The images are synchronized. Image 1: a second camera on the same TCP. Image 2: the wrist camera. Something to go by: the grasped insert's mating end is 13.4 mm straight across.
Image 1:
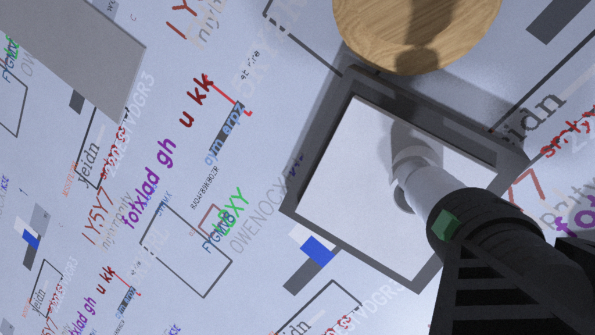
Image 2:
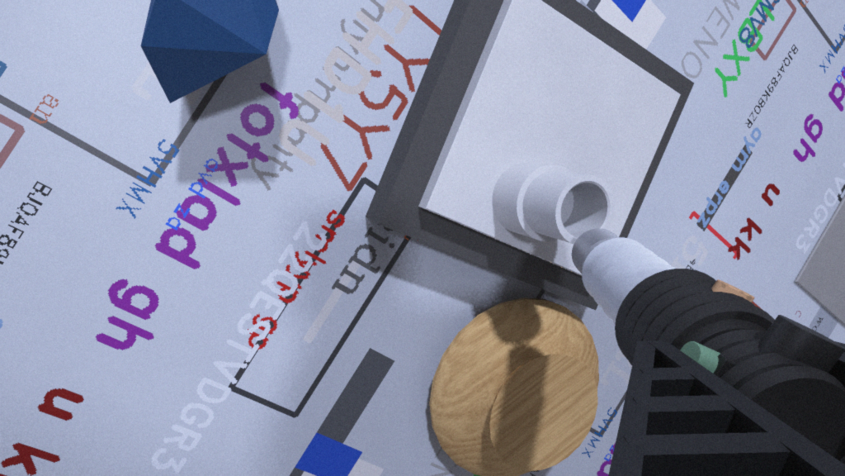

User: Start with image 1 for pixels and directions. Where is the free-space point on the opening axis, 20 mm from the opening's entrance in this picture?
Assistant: (409, 218)
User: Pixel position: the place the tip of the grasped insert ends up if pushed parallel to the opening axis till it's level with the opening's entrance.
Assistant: (415, 171)
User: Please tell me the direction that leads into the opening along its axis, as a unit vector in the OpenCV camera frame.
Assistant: [0.34, -0.34, 0.88]
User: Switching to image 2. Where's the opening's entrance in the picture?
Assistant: (585, 210)
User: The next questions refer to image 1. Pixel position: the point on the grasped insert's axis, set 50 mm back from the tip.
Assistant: (477, 235)
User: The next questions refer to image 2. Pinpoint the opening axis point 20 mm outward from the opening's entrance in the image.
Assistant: (639, 221)
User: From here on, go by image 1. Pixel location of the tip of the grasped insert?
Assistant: (414, 176)
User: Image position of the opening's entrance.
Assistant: (413, 196)
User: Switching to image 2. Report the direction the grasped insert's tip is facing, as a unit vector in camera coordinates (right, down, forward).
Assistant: [0.00, -0.28, 0.96]
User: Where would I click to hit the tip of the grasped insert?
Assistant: (595, 251)
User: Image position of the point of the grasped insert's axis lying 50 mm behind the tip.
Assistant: (688, 337)
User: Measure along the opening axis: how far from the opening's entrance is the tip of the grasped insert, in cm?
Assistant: 0.5 cm
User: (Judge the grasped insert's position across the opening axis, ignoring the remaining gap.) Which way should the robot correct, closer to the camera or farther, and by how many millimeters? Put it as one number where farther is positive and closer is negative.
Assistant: -3 mm
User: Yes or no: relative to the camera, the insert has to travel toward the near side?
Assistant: Yes
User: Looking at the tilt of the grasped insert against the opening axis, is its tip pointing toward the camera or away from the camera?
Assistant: away
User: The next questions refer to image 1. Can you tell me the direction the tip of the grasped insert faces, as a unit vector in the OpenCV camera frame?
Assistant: [0.00, -0.28, 0.96]
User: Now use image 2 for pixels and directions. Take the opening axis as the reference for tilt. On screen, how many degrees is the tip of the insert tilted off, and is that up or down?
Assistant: 10°, up
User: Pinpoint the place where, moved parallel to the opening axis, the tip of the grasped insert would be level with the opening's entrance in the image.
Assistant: (584, 248)
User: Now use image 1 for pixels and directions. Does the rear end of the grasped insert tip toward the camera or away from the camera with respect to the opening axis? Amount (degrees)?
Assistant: toward, 6 deg
